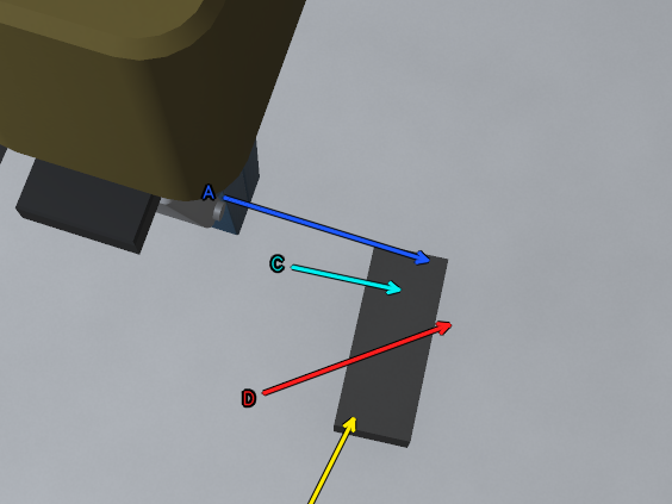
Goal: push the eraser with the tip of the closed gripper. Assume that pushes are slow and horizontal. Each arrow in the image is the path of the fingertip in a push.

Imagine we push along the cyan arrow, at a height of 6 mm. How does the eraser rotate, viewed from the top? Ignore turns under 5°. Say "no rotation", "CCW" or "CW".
CW
